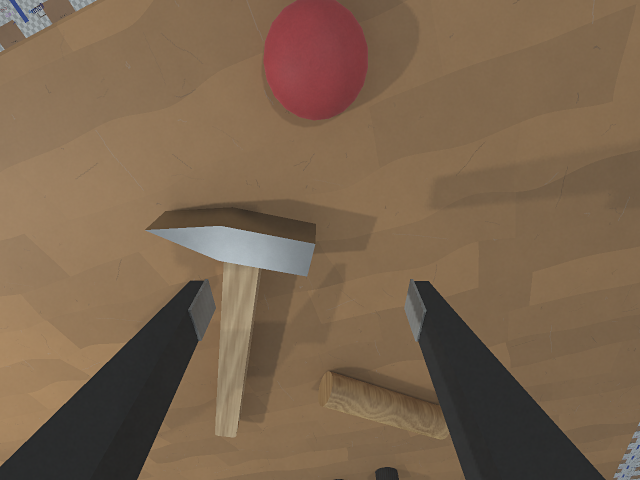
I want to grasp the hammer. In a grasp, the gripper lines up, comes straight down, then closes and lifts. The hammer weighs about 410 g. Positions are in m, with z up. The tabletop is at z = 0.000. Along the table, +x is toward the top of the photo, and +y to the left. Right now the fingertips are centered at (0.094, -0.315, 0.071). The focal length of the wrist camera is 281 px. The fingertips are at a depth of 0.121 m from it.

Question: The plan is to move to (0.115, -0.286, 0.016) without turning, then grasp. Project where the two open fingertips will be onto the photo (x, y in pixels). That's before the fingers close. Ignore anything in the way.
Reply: (186, 197) and (335, 197)

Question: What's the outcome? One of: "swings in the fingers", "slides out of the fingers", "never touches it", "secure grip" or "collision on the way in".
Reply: never touches it
